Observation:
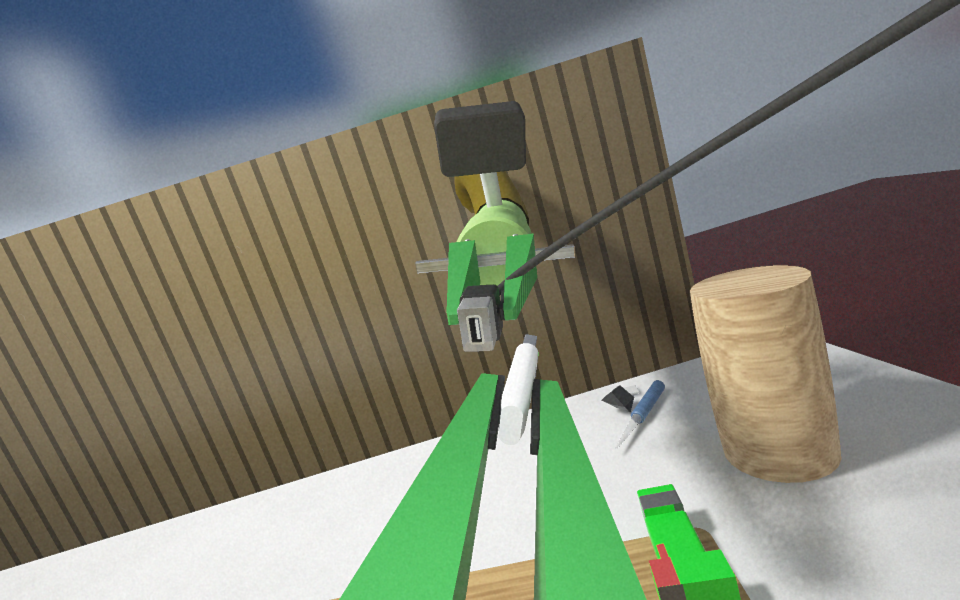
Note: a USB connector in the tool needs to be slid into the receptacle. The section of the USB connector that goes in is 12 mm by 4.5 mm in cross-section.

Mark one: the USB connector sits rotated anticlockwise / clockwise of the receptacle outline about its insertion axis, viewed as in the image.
clockwise
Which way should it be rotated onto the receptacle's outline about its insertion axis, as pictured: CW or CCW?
CCW
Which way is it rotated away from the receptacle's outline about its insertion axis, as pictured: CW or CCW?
CW
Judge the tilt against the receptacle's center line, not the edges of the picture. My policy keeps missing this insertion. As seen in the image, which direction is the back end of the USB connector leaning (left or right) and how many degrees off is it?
Left, 3 degrees
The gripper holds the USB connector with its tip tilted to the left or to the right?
The tip is tilted to the right.
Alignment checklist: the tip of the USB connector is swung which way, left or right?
right
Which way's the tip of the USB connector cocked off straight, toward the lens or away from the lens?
Toward
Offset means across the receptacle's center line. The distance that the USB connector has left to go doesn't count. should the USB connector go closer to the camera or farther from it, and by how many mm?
farther from the camera, 11 mm
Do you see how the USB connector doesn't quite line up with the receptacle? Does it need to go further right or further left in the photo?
It needs to go further left.
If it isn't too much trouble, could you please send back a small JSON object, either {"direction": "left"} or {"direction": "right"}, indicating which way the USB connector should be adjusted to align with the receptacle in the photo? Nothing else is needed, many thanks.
{"direction": "left"}
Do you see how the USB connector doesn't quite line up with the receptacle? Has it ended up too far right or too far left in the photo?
It's ended up too far right.
